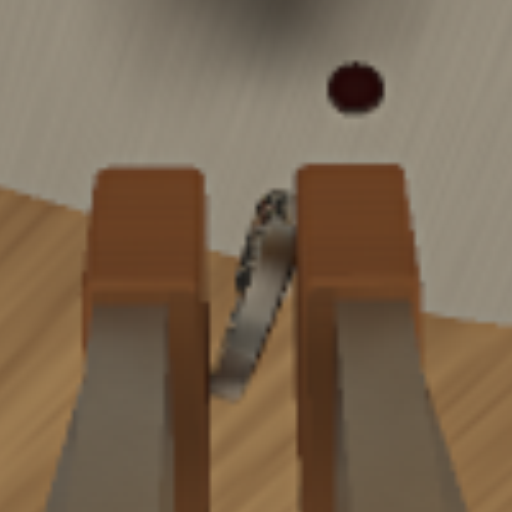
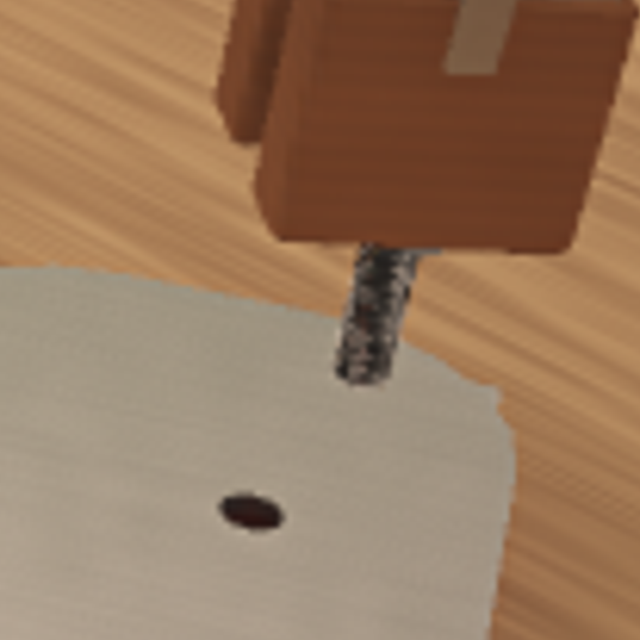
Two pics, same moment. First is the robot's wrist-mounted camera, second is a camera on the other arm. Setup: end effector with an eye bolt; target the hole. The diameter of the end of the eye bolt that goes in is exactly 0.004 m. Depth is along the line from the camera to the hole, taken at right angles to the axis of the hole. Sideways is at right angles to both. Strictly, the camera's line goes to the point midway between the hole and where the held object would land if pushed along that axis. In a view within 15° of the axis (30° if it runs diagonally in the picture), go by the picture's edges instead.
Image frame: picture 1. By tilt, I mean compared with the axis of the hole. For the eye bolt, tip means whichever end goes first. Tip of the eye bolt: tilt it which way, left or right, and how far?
5.9° to the left
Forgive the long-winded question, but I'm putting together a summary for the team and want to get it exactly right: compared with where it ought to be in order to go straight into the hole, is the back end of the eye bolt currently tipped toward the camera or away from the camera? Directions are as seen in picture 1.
Toward
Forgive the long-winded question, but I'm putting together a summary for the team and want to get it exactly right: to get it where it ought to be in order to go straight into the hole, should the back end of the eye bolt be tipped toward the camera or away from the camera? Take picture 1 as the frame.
Away
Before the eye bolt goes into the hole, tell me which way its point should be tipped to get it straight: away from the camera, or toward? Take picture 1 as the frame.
Toward
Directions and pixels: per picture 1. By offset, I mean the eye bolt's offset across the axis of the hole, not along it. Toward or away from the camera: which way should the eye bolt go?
Toward the camera
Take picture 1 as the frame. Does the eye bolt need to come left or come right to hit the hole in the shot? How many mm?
Right, 6.0 mm
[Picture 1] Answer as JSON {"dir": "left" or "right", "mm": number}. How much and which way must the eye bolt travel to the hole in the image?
{"dir": "right", "mm": 6.0}
